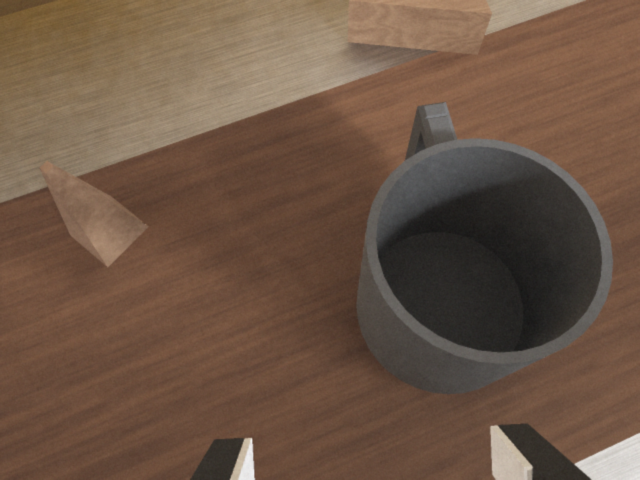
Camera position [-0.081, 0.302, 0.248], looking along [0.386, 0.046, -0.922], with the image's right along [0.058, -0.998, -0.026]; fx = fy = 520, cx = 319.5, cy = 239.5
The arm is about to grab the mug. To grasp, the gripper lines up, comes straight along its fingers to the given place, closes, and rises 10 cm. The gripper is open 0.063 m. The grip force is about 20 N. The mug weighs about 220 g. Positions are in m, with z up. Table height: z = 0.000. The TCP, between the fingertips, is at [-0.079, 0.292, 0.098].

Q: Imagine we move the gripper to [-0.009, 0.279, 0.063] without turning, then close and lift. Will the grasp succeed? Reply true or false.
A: true

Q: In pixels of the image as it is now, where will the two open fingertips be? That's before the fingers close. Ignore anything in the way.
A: [321, 262] and [487, 253]

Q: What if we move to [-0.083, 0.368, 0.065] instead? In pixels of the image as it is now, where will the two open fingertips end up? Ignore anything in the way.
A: [38, 458] and [229, 448]

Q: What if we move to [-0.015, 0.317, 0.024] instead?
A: [237, 301] and [377, 294]

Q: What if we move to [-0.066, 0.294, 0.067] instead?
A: [265, 417] and [456, 407]

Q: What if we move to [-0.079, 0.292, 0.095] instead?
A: [255, 461] and [487, 450]

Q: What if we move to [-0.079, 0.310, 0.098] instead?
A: [187, 457] and [422, 445]

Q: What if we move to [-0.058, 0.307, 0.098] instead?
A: [208, 377] and [431, 366]
